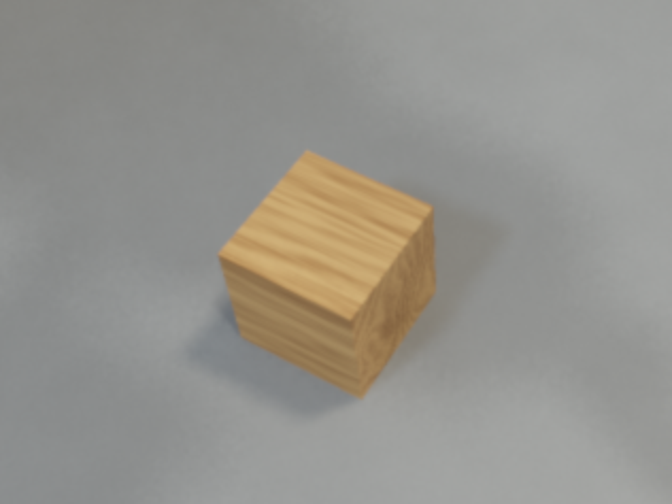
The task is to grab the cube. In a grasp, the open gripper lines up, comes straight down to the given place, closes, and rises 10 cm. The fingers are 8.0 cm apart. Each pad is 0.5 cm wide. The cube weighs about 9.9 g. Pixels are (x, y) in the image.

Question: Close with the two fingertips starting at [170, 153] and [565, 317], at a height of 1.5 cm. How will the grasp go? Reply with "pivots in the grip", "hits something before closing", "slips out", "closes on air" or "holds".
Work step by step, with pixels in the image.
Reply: Way in: clear.
The fingers overlap it by 1.1 cm from their tips.
Width at the pads: 2.4 cm
Once gripped, the pads press on it head-on.
Weight: about 9.9 g
Center of mass: [334, 274], 0.9 cm horizontally from the middle of where it's gripped
The pads can hold that.
Answer: holds
